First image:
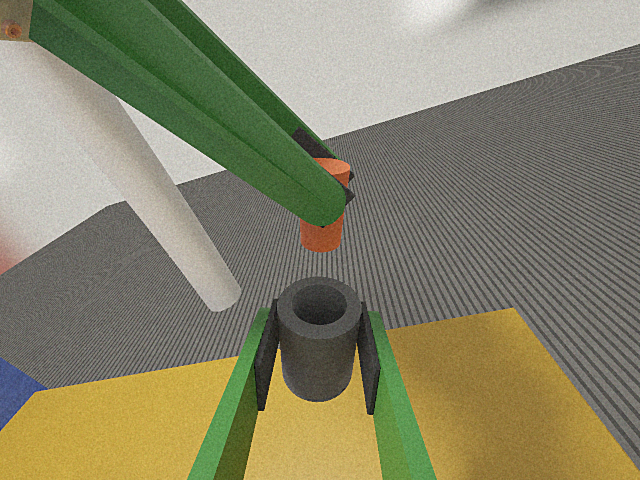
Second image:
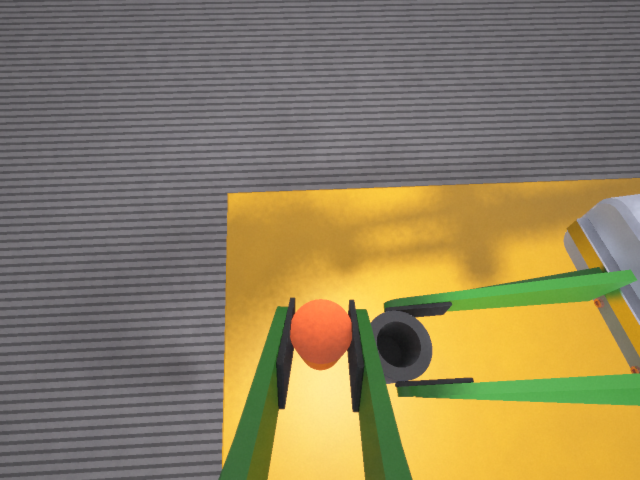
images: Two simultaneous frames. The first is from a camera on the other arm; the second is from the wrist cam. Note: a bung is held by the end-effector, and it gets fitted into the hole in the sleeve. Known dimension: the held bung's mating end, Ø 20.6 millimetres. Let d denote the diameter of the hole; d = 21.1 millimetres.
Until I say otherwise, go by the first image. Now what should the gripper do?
Shift the bung 38 mm nearer to the camera. Then push it straight in.

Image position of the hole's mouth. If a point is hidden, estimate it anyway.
[319, 303]

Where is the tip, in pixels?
[320, 240]

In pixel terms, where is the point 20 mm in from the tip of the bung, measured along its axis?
[322, 203]

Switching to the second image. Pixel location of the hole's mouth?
[398, 343]

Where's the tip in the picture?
[320, 347]

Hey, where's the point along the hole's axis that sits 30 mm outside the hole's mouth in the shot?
[417, 330]

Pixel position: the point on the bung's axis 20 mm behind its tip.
[320, 339]

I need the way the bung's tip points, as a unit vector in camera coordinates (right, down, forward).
[-0.01, 0.50, 0.87]

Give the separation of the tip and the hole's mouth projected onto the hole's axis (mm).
4

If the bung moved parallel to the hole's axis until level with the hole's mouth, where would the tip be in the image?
[320, 348]

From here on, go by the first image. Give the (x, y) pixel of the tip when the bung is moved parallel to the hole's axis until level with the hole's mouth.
[320, 248]
